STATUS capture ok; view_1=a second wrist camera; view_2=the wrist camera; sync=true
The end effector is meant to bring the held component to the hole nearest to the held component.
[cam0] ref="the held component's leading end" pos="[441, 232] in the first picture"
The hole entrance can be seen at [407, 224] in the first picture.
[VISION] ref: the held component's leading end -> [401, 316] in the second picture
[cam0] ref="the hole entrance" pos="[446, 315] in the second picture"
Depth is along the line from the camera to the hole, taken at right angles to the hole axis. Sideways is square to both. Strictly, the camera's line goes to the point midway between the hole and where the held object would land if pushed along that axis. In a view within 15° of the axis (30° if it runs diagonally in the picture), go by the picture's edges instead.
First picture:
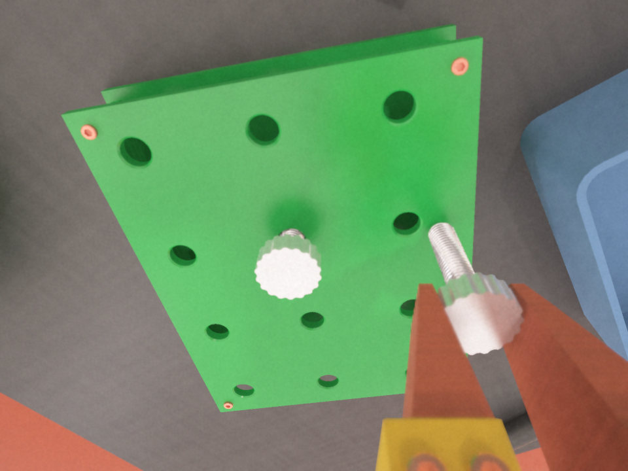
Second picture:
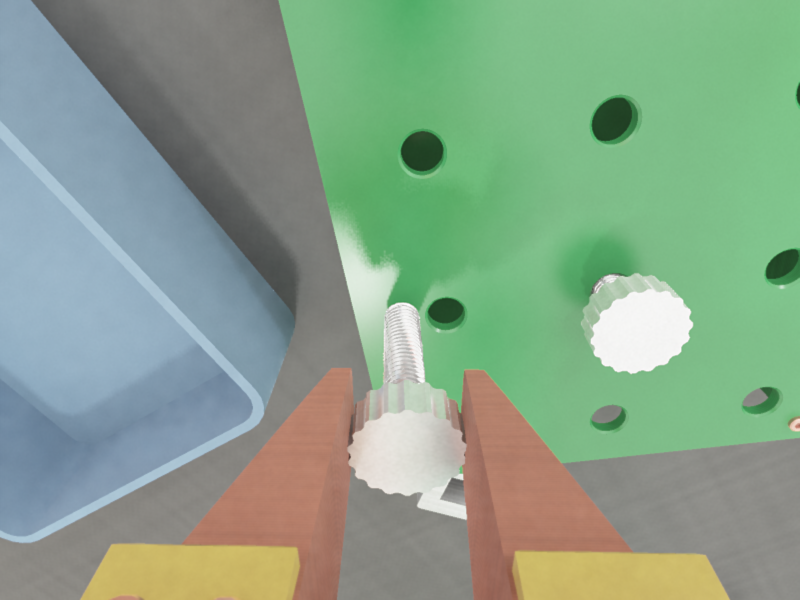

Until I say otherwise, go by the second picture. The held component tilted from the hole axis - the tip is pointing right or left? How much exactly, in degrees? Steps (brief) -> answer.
Tip at [401, 316]
30 mm back along its center line: [405, 409]
If it were straight, that would be at [399, 403]
The difference has a component of 6.1 px right
At about 5.71 px/mm, that's 6.1 / 5.71 = 1.1 mm
Its rear end leans asin(1.1 / 30) = 2° that way, so its tip points left
So: 2° left
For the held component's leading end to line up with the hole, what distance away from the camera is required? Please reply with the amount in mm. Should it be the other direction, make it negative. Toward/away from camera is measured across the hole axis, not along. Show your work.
The second picture: tip at [401, 316], hole at [446, 315]
The first picture: tip at [441, 232], hole at [407, 224]
Let g be the gap along the axis, d the offset away from the second picture's camera, and s the offset to the right in the second picture
s ≈ -10.1 mm
In the second picture it looks -0.8 mm out along the axis: 0.5 g + 0.86 d + 0.07 s = -0.8
In the first picture it looks 5.6 mm out along the axis: 0.57 g - 0.78 d - 0.26 s = 5.6
Solving: g = 2.8 mm, d = -1.7 mm
So: 1.7
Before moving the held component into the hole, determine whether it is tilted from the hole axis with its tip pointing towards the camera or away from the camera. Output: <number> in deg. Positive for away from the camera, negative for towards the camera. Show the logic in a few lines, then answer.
Tip at [401, 316]
30 mm back along its center line: [405, 409]
If it were straight, that would be at [399, 403]
The difference has a component of 6.6 px away from the camera
At about 4.49 px/mm, that's 6.6 / 4.49 = 1.5 mm
Its rear end leans asin(1.5 / 30) = 3° that way, so its tip points towards the camera
So: -3
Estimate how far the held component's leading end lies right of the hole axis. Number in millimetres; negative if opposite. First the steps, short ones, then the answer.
Tip at [401, 316], hole at [446, 315]
Gap along the axis ≈ 2.9 mm
Pushed straight in, it lands at [402, 310]
Its miss has a component of 44.0 px left
Scale that way ≈ 4.36 px/mm
Offset = 44.0 / 4.36 = 10.1 mm
So: -10.1
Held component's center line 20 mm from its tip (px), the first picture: [457, 271]
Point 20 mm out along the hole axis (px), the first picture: [420, 264]
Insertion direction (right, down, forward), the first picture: [0.00, -0.56, 0.83]
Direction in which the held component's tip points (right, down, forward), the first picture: [0.04, -0.52, 0.85]
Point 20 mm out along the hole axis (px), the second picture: [452, 366]
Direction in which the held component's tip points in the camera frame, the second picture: [-0.02, -0.52, 0.86]
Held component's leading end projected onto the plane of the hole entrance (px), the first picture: [438, 227]
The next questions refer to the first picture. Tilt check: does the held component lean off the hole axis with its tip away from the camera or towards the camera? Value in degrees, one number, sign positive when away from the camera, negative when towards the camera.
3
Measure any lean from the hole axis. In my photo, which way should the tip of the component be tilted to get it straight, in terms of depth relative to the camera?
Toward the camera
